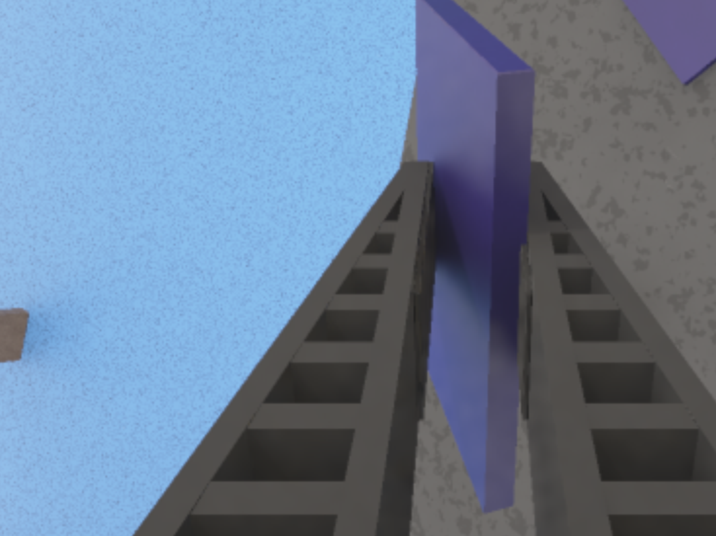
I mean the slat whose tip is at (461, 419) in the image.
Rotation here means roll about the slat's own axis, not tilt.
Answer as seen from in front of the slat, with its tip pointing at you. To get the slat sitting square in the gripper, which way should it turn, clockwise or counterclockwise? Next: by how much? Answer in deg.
18.2 degrees counterclockwise
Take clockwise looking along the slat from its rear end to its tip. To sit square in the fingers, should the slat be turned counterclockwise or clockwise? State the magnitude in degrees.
18.2 degrees clockwise
